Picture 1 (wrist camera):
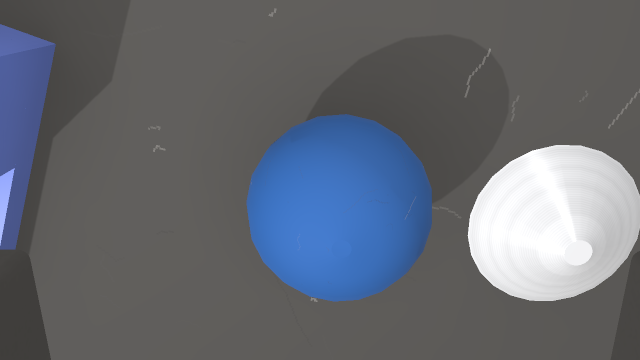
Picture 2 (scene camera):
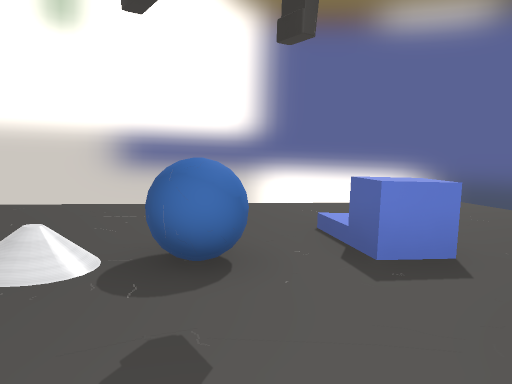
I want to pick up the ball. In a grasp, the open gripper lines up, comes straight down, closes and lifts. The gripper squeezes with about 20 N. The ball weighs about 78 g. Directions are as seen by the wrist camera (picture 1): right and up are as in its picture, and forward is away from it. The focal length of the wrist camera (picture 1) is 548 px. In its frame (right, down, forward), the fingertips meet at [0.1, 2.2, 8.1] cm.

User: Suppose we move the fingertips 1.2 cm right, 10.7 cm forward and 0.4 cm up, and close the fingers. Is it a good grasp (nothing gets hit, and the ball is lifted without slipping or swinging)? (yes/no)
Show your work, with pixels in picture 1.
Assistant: Open fingertips: [236, 231] and [481, 231]
Their height above the table: 3.4 cm
Way in: clear.
The fingers overlap it by 2.9 cm from their tips.
Width at the pads: 6.2 cm
Once gripped, the pads press on it about 10° from head-on.
Weight: about 78 g
Center of mass: [339, 207], 0.8 cm horizontally from the middle of where it's gripped
The pads can hold that.
Answer: yes
